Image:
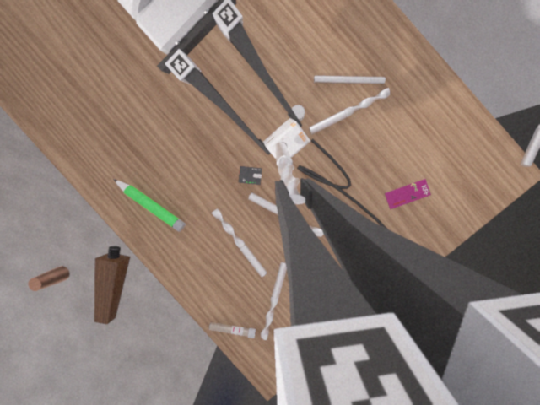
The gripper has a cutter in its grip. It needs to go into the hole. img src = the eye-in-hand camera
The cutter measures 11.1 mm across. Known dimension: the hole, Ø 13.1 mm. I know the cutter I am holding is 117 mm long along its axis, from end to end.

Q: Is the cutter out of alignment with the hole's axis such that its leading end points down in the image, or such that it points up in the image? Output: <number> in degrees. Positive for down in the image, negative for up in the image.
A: -0.5

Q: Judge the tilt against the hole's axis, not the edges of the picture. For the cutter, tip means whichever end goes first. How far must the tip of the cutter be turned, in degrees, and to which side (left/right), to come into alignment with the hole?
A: 5.7 degrees, left

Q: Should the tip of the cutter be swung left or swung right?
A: It should be swung left.

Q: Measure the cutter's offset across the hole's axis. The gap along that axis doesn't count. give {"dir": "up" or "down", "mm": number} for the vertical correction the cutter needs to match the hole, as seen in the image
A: {"dir": "down", "mm": 3}

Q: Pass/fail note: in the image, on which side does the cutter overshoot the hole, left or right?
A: Left

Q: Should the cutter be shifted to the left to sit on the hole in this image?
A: No
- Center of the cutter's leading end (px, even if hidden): [280, 147]
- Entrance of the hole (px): [281, 148]
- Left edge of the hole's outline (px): [275, 149]
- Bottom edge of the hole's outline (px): [281, 155]
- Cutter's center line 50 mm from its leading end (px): [284, 162]
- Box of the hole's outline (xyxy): [275, 141, 288, 155]
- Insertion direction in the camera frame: [-0.13, -0.40, 0.91]
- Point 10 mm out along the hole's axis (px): [283, 151]

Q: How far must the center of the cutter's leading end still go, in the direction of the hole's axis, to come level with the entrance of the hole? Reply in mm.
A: Can't tell exactly at this size: probably 0 to 19 mm. A closer look would settle it.
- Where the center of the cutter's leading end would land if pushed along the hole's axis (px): [278, 145]
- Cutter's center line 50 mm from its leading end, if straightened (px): [291, 162]
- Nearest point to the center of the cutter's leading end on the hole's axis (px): [283, 151]
